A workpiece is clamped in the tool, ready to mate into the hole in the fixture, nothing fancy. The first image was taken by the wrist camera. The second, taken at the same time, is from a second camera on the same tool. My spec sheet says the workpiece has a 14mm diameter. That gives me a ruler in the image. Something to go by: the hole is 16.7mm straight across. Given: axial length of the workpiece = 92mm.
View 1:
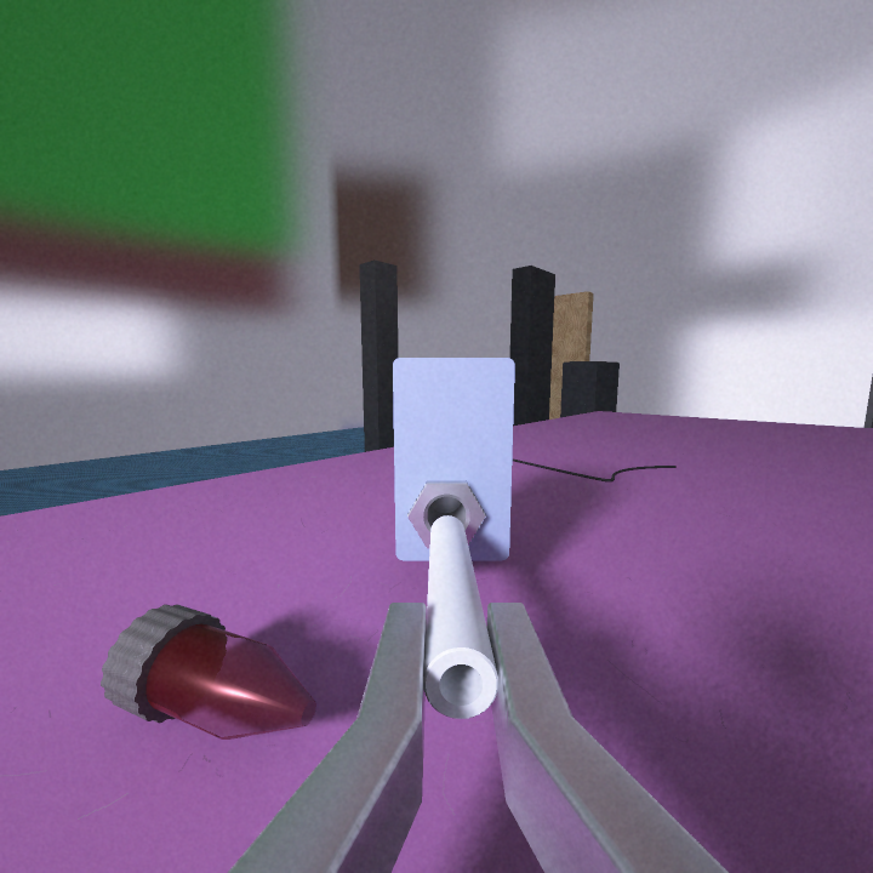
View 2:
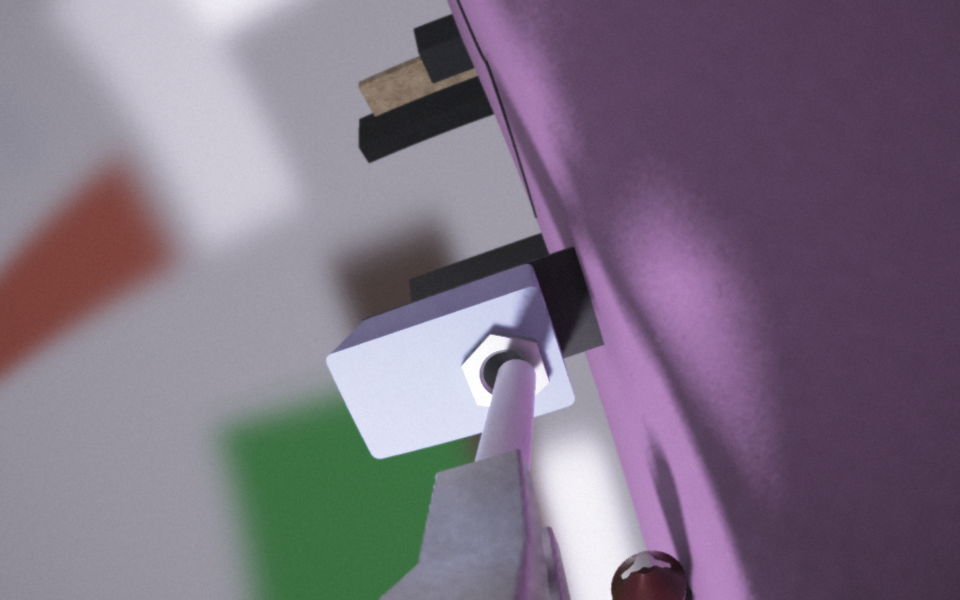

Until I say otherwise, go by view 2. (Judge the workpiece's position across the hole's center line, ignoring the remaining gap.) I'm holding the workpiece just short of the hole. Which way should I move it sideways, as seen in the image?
Left.
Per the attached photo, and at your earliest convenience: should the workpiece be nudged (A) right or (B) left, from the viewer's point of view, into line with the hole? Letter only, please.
B
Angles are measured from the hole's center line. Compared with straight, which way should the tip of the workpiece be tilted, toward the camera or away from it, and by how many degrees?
Away from the camera, 1.5°
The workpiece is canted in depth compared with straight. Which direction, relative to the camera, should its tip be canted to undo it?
Away from the camera
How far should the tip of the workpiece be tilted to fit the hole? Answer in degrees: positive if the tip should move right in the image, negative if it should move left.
-4.4°
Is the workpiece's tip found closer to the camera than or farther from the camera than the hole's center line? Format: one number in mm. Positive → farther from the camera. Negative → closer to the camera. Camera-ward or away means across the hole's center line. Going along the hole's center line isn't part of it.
-1.7
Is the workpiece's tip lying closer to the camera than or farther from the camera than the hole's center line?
closer
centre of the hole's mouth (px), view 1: (446, 516)
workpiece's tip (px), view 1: (447, 532)
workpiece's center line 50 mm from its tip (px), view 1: (452, 586)
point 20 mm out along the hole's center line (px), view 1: (448, 535)
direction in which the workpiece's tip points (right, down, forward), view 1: [0.00, -0.07, 1.00]
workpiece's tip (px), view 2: (516, 377)
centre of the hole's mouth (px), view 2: (505, 374)
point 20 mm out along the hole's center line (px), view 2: (504, 398)
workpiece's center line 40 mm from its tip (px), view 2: (506, 437)
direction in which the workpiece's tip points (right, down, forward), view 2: [0.14, -0.27, 0.95]
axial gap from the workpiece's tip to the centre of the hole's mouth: 6.5 mm
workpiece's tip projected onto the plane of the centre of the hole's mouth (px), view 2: (516, 370)
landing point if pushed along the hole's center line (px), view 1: (447, 526)
